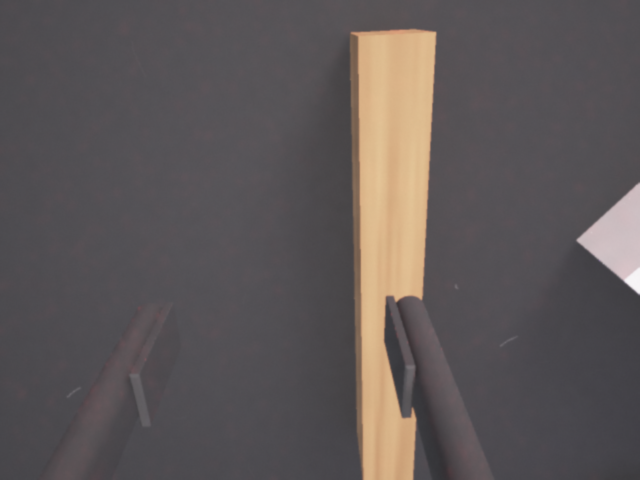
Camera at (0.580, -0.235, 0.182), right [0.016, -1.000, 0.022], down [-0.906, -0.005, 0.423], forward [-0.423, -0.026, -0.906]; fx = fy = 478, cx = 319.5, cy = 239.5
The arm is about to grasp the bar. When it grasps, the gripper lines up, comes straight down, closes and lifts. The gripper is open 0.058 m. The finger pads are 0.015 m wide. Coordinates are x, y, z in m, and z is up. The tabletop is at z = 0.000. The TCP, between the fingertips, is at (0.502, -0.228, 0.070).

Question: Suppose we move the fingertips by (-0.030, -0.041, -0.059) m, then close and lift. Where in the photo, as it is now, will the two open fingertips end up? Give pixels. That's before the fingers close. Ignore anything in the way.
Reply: (318, 302) and (455, 298)

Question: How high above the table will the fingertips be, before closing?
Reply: 0.011 m

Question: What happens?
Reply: It's held firmly, and lifts cleanly.

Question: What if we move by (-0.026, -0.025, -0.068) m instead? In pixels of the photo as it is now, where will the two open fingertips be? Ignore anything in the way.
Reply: (281, 282) and (415, 278)

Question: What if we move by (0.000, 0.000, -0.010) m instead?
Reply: (186, 305) and (379, 299)

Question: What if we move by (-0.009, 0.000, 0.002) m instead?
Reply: (179, 354) and (383, 348)

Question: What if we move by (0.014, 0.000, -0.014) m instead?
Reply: (184, 256) and (381, 251)
